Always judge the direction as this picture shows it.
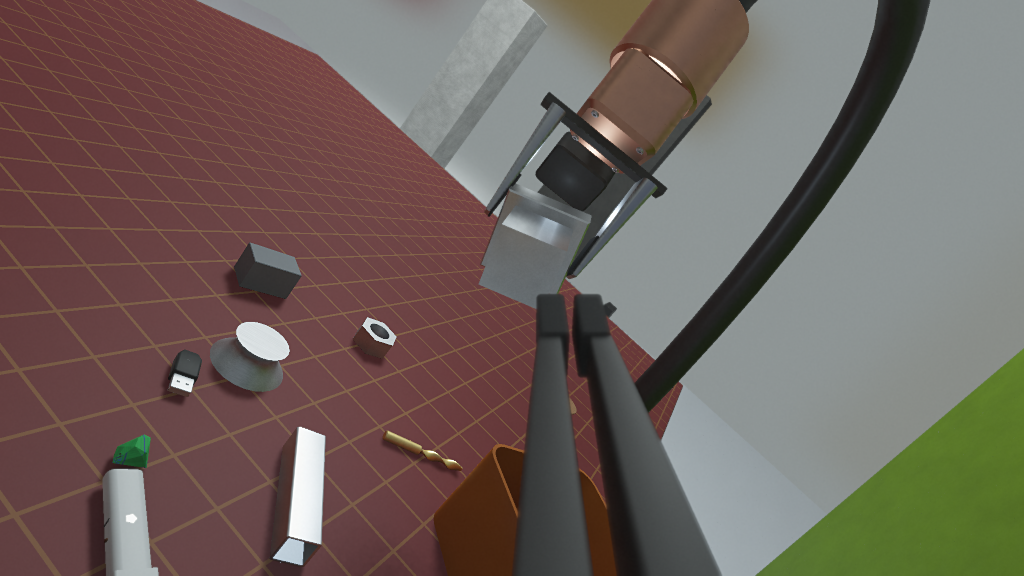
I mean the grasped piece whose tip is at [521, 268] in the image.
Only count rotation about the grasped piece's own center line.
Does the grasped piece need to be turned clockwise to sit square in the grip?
Yes
